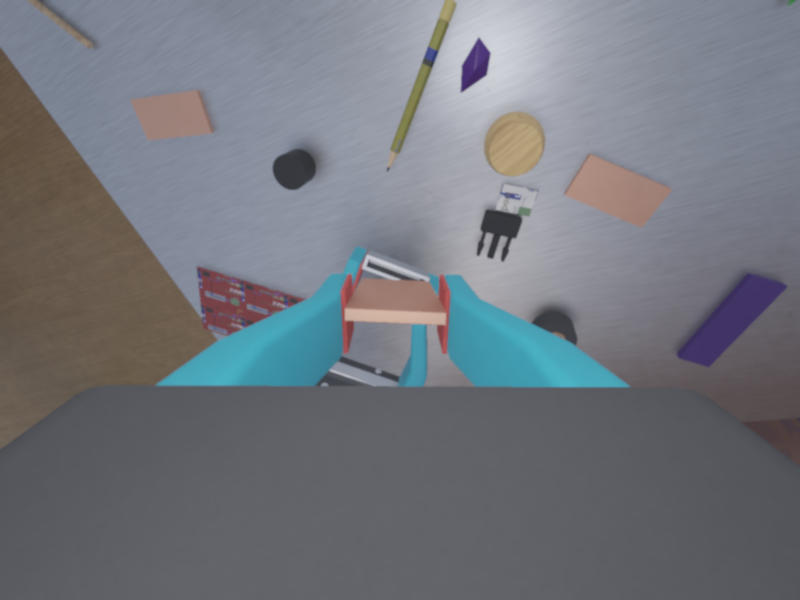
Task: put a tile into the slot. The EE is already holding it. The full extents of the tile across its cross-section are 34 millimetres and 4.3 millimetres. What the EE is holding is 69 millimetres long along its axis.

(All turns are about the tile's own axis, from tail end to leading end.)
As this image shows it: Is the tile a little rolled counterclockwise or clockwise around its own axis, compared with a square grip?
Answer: Clockwise

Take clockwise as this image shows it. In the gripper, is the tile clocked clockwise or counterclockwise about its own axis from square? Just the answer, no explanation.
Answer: Clockwise
